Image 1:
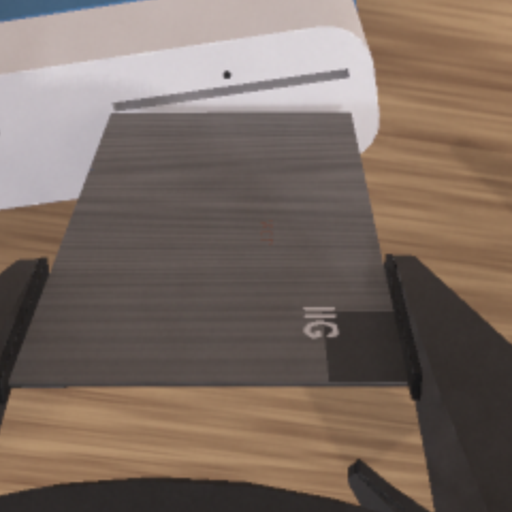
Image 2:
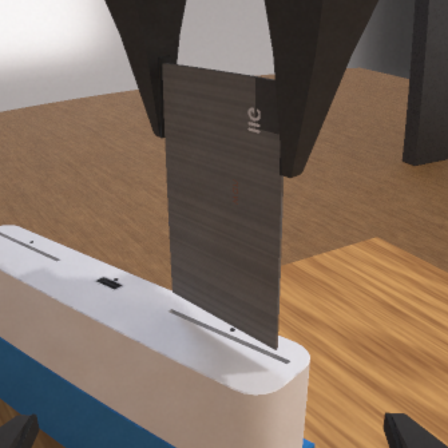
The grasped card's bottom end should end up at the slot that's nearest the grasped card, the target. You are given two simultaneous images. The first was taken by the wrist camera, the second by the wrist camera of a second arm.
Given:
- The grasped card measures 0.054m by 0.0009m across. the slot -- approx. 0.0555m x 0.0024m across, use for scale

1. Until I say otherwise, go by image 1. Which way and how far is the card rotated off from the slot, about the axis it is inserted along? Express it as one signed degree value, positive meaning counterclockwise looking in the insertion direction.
-8.4°
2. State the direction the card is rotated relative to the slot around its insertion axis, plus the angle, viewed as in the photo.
clockwise, 8.4°
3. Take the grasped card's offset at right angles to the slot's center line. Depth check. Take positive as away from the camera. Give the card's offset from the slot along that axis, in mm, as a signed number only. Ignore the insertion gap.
+2.3
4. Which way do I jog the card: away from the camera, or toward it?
toward
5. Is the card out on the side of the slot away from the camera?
Yes
